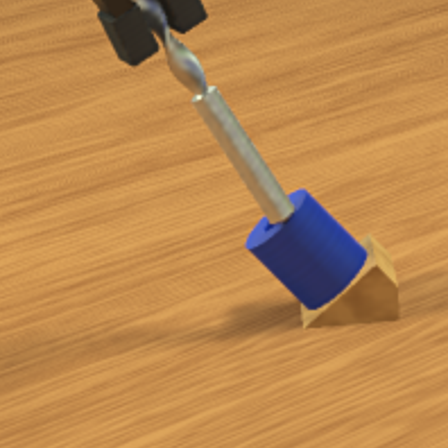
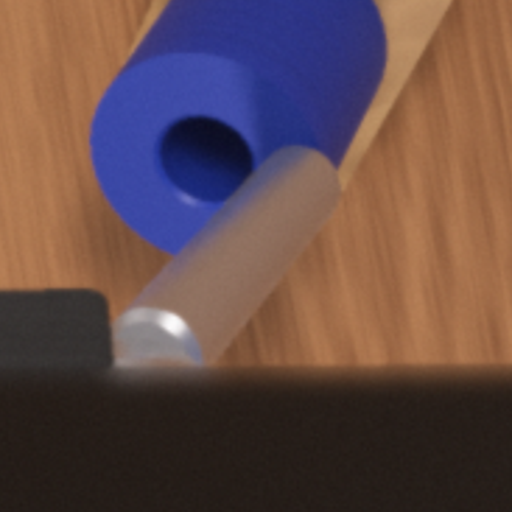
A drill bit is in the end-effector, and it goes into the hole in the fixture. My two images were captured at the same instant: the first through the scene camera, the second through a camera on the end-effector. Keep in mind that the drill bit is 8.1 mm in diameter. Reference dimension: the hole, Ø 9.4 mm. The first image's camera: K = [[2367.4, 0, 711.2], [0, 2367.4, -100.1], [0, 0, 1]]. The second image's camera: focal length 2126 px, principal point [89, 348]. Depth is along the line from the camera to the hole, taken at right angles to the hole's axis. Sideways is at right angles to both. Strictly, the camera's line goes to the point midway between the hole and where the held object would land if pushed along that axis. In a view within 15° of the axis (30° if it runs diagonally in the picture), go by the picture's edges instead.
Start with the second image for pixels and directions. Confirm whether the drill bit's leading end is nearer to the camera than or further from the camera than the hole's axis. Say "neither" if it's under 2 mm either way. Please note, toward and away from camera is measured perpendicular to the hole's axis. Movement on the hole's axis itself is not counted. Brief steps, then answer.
The second image: leading end at [301, 184], hole at [204, 162]
The first image: leading end at [284, 218], hole at [276, 218]
Let g be the gap along the axis, d the offset away from the second image's camera, and s the offset to the right in the second image
s ≈ 9.0 mm
In the second image it looks -2.9 mm out along the axis: 0.57 g + 0.82 d - 0.03 s = -2.9
In the first image it looks -1.7 mm out along the axis: 0.97 g + 0.06 d - 0.25 s = -1.7
Solving: g = 0.8 mm, d = -3.8 mm
Final answer: Nearer
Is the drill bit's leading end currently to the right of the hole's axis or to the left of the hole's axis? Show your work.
Leading end at [301, 184], hole at [204, 162]
Gap along the axis ≈ 0.8 mm
Pushed straight in, it lands at [303, 179]
Its miss has a component of 94.5 px to the right
Scale that way ≈ 10.52 px/mm
Offset = 94.5 / 10.52 = 9.0 mm
Final answer: Right
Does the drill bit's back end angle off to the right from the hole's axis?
No
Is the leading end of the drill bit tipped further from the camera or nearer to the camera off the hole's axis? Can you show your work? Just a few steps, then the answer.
Leading end at [301, 184]
30 mm back along its center line: [202, 299]
If it were straight, that would be at [207, 364]
The difference has a component of 49.2 px nearer to the camera
At about 9.41 px/mm, that's 49.2 / 9.41 = 5.2 mm
Its back end leans asin(5.2 / 30) = 10° that way, so its leading end points further from the camera
Final answer: Further
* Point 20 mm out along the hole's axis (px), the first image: [228, 170]
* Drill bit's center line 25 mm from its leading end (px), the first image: [236, 145]
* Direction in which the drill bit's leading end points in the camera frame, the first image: [0.51, 0.84, 0.17]
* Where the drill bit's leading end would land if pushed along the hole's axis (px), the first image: [286, 220]
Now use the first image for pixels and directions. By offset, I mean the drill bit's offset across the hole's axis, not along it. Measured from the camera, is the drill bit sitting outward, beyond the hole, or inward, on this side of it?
Inward
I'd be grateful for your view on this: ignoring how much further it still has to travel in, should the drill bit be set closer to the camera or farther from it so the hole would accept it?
farther
